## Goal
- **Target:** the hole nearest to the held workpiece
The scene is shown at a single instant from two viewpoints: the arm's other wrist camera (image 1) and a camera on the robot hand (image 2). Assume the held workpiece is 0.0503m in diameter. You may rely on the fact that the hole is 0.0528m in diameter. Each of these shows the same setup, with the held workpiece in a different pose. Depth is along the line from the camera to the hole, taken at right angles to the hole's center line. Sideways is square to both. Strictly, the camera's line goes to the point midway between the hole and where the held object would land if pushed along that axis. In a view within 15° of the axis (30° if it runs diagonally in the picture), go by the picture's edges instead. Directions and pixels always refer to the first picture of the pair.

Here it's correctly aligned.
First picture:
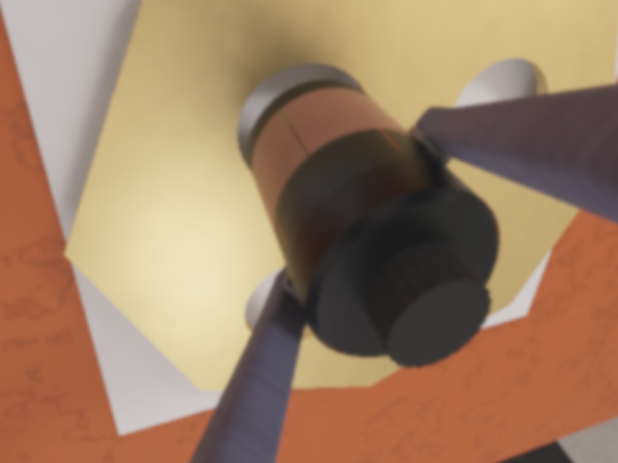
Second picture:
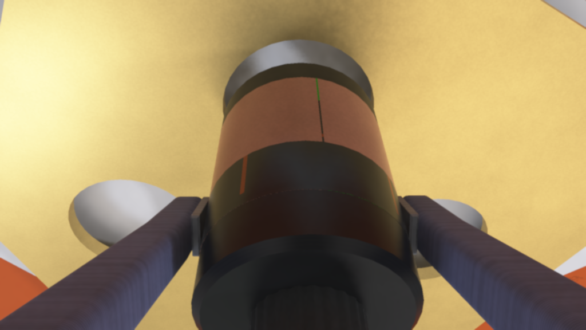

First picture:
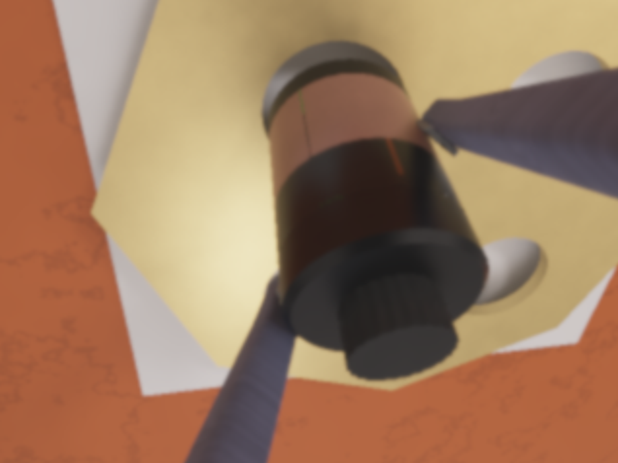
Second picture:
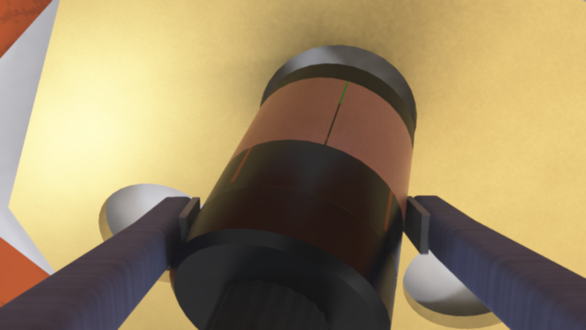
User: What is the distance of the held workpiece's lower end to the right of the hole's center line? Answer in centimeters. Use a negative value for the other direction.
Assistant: 0.05
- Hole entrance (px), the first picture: (336, 113)
